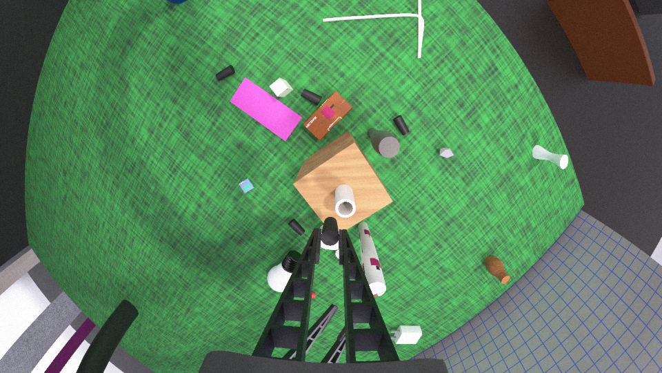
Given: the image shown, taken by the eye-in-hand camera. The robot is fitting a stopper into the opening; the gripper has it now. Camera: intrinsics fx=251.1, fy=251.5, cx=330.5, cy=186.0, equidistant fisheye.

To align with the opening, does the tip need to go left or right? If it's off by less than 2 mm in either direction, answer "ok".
right

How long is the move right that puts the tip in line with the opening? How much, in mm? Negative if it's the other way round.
+12.6

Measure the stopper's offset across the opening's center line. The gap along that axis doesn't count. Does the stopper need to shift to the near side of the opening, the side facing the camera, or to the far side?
near

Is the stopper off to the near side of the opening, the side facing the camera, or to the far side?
far

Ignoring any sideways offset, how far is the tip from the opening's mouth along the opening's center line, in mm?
11.2 mm

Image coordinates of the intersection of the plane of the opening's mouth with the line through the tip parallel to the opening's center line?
[330, 216]

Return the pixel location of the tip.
[330, 222]

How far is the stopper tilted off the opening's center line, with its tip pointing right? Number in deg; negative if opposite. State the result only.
0

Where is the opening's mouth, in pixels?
[345, 208]

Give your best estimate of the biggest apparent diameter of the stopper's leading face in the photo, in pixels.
13 px

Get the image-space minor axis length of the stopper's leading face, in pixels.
12 px

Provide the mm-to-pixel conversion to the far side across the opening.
1.1

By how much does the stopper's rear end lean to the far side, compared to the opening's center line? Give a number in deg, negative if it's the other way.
0

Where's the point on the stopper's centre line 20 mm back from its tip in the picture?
[330, 235]

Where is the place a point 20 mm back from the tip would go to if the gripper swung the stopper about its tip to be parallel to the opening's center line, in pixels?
[330, 235]
